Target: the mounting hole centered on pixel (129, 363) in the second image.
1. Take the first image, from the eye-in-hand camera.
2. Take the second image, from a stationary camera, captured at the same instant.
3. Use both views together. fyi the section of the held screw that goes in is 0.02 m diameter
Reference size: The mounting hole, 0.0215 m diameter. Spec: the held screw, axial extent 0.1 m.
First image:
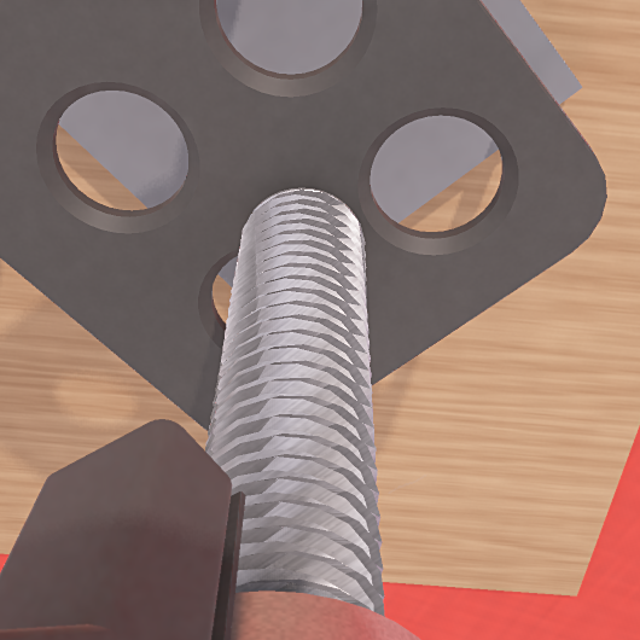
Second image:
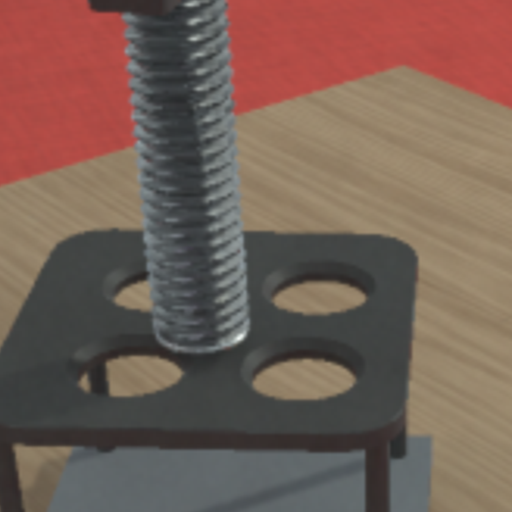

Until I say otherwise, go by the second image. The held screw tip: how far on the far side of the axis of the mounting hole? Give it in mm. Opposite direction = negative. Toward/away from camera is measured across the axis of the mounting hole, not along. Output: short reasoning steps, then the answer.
The second image: tip at [202, 333], mounting hole at [129, 363]
The first image: tip at [303, 241], mounting hole at [272, 307]
Let g be the gap along the axis, d the offset away from the second image's camera, and s the offset to the right in the second image
s ≈ 15.2 mm
In the second image it looks 4.9 mm out along the axis: 0.87 g + 0.5 d - 0.01 s = 4.9
In the first image it looks 3.9 mm across the axis (right is positive): -0.86 d + 0.51 s = 3.9
Solving: g = 3.2 mm, d = 4.5 mm
Final answer: +4.5
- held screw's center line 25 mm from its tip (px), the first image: [298, 327]
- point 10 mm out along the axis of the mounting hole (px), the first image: [268, 340]
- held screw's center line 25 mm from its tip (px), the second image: [192, 223]
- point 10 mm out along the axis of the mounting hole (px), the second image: [124, 320]
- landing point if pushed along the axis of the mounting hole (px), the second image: [203, 346]
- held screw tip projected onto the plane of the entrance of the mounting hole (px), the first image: [303, 231]
